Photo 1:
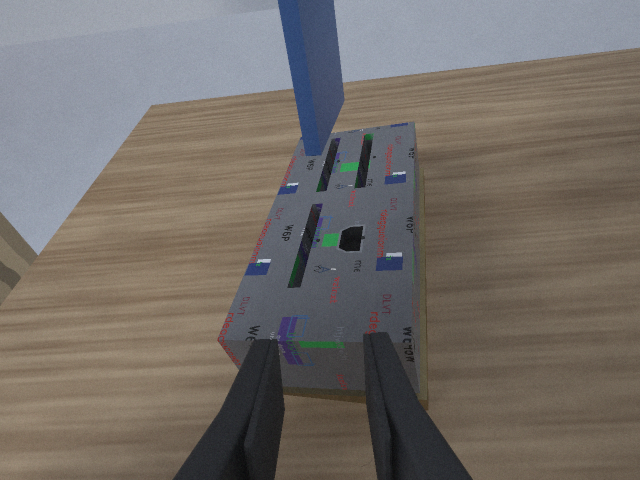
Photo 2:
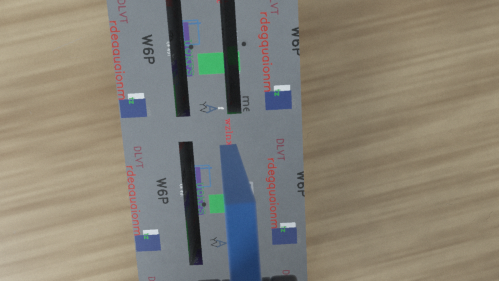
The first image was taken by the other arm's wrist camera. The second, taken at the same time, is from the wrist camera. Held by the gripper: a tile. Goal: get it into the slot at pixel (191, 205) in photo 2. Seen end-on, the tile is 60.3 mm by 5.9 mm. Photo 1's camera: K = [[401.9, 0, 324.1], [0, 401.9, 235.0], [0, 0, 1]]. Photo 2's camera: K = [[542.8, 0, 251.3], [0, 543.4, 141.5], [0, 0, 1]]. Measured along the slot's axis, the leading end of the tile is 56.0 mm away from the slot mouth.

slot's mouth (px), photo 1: (306, 241)
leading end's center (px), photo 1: (327, 124)
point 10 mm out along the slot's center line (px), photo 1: (301, 226)
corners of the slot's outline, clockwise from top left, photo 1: (312, 204), (323, 203), (300, 287), (287, 287)
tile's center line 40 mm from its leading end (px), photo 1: (313, 19)
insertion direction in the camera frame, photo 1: [0.24, 0.73, 0.64]
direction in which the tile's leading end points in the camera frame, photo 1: [0.14, 0.81, 0.58]
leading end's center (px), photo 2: (234, 227)
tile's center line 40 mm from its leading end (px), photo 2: (239, 265)
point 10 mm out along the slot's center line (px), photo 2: (188, 212)
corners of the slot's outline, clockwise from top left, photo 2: (178, 141), (192, 141), (202, 264), (189, 265)
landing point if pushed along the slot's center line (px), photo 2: (238, 179)
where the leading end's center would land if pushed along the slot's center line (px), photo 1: (353, 223)

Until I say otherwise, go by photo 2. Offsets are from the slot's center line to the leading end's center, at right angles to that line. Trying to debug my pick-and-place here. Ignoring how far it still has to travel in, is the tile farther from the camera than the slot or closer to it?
Closer

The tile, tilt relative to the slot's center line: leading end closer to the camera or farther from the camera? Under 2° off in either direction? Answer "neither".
farther

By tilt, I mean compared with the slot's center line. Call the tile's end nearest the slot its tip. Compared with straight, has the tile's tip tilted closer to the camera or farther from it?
Farther from the camera.

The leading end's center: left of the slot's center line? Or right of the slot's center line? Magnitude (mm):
right, 19.0 mm

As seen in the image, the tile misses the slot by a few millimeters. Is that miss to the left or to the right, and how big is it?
To the right, 19.0 mm

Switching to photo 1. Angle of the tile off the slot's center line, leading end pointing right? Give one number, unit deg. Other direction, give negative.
-7

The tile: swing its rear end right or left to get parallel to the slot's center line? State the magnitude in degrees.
left, 7°
